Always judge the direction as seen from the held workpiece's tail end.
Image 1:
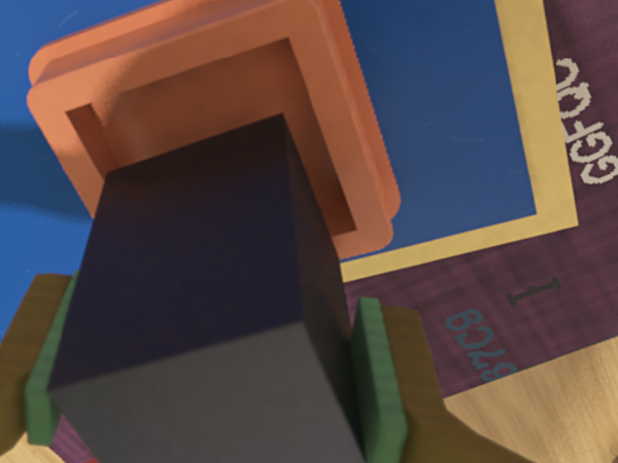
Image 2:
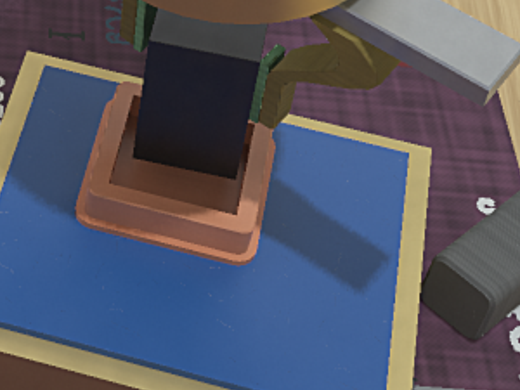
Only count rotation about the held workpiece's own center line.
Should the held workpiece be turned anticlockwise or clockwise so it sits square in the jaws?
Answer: clockwise
